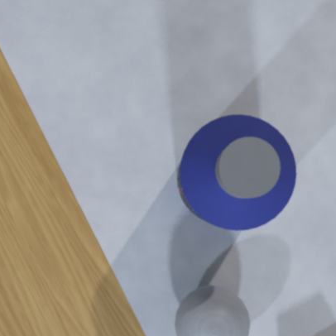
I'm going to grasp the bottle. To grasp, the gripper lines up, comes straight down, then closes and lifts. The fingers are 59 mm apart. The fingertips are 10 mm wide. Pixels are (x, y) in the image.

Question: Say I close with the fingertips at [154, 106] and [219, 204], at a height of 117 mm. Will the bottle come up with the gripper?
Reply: No.
